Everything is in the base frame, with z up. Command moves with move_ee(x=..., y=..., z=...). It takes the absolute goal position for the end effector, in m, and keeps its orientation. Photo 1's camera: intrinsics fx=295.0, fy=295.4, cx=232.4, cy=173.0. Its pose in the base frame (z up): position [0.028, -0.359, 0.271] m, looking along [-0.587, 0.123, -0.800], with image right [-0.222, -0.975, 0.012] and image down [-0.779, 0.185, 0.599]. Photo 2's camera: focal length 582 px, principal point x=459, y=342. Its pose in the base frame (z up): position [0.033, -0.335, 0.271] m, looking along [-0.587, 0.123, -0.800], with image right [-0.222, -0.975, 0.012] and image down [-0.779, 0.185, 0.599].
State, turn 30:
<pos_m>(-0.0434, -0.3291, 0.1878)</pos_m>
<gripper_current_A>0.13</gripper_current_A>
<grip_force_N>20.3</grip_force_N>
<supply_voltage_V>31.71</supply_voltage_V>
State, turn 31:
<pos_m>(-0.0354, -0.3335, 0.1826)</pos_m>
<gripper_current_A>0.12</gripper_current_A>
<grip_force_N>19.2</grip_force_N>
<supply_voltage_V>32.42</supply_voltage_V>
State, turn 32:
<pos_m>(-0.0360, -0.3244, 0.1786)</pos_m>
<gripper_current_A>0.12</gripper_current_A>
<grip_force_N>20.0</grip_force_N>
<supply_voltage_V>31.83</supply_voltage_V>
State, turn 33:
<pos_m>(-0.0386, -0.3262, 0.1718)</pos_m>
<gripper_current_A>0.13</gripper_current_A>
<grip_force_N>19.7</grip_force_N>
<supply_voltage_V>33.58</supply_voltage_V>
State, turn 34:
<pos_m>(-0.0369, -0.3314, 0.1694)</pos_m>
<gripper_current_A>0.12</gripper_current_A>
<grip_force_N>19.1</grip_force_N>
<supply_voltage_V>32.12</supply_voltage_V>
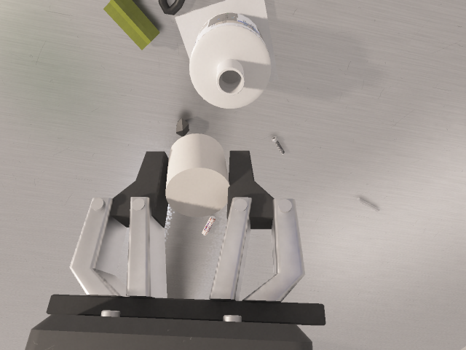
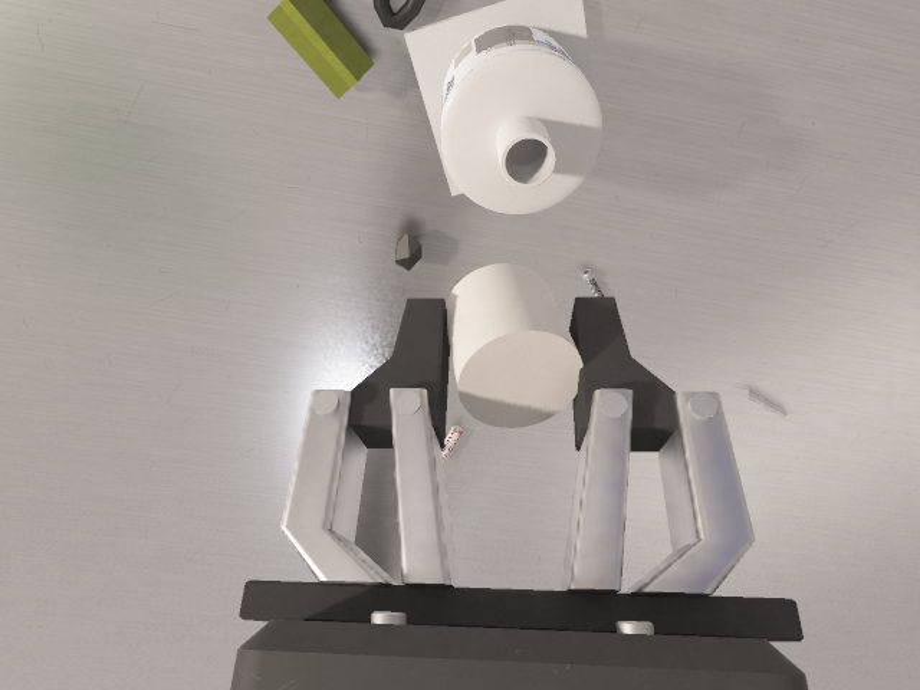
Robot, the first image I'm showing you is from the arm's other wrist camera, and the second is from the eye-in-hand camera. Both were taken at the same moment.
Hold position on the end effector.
move_ee(x=-0.0369, y=-0.3314, z=0.1694)
